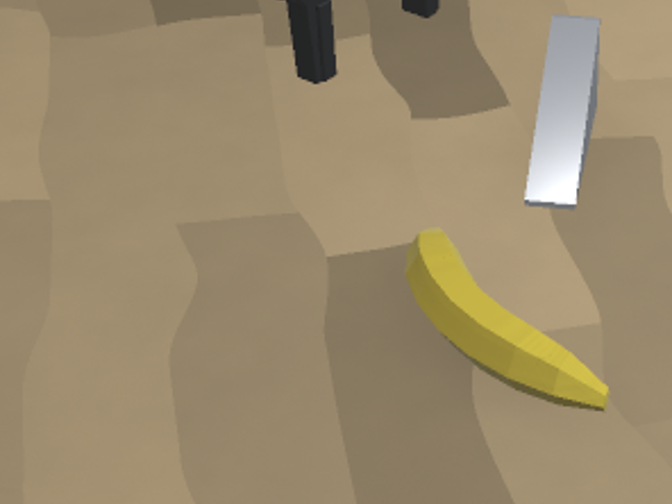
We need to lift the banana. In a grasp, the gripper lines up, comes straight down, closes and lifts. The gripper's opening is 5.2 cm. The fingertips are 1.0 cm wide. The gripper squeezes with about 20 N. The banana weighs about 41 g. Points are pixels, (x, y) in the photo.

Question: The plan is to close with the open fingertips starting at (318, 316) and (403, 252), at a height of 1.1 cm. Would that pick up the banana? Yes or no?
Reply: No
